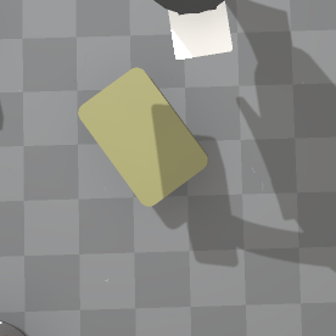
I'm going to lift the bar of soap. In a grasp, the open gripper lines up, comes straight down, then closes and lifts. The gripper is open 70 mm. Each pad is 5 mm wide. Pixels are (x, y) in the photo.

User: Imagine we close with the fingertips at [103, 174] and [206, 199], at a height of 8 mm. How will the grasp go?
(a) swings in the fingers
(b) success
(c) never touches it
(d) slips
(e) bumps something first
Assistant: d
